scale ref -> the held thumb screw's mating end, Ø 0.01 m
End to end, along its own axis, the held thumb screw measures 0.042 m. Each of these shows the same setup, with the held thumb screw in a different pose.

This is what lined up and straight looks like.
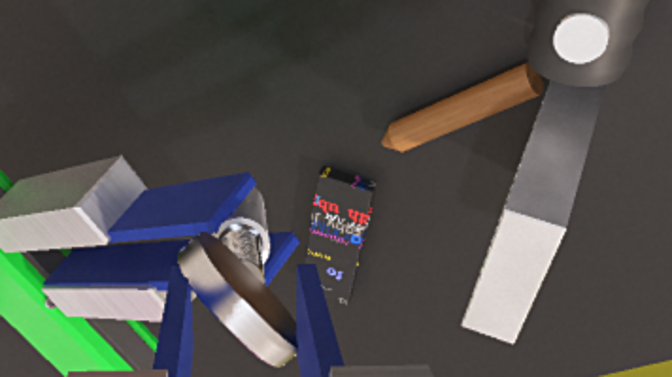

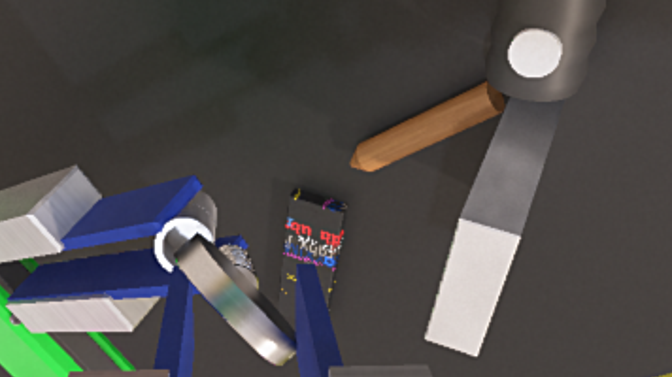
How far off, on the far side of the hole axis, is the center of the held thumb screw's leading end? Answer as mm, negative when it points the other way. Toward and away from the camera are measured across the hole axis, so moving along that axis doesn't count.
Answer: 2.4

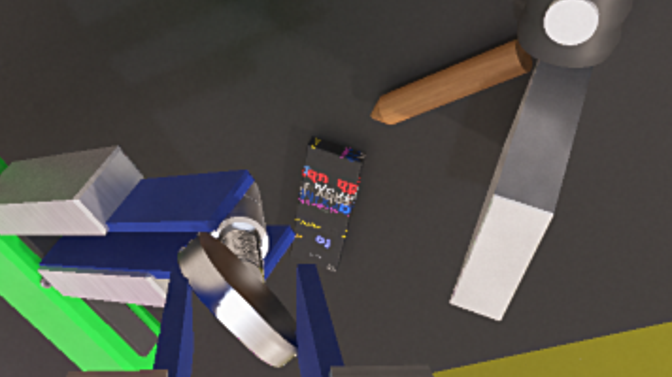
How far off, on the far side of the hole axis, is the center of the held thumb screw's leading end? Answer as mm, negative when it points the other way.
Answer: -1.4

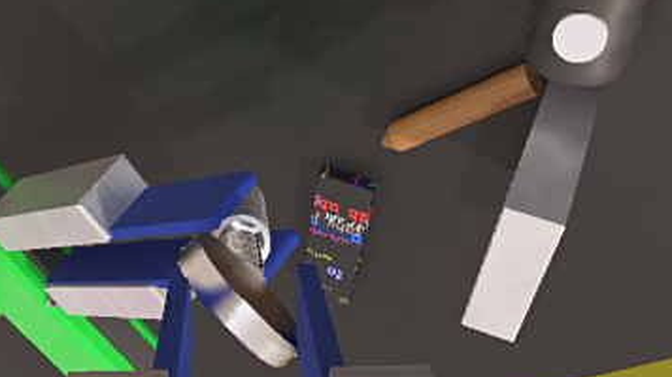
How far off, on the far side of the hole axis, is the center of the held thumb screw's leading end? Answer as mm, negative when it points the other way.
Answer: 0.3

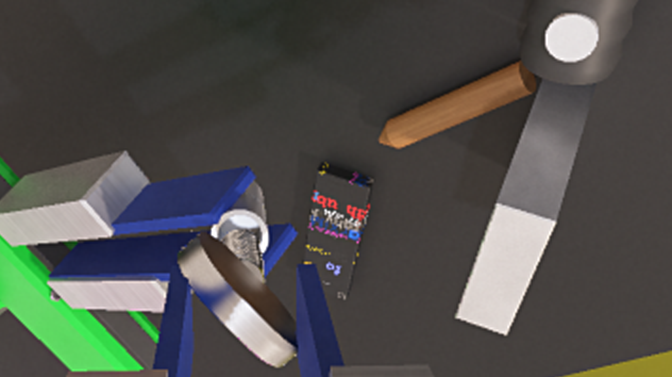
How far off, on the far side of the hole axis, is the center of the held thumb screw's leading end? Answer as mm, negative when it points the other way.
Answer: -0.5

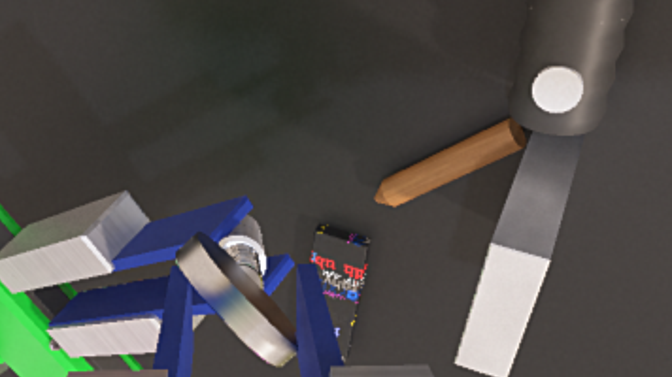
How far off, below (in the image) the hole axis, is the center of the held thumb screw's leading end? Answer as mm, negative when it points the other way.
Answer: -2.3

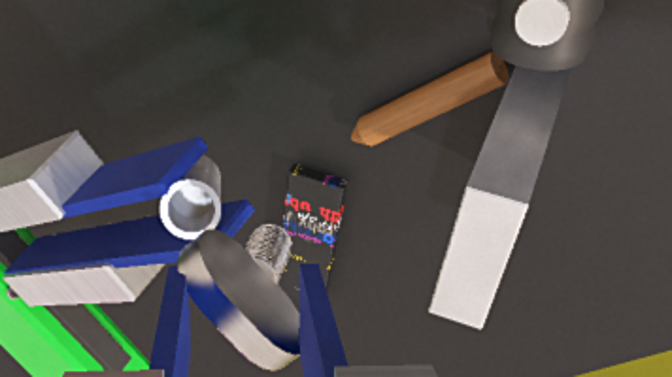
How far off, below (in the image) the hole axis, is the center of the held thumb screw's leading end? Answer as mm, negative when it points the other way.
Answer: 7.4

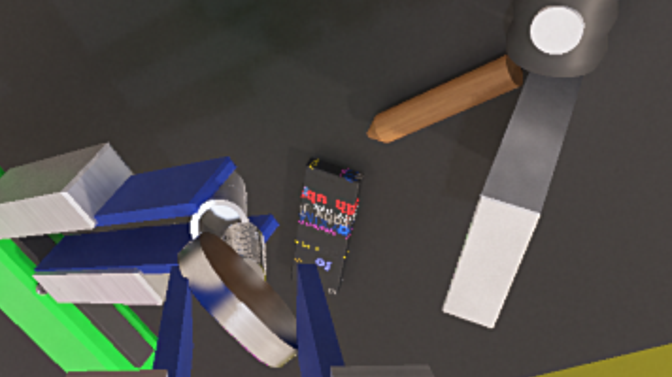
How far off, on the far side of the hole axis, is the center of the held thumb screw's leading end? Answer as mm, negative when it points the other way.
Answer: 0.1
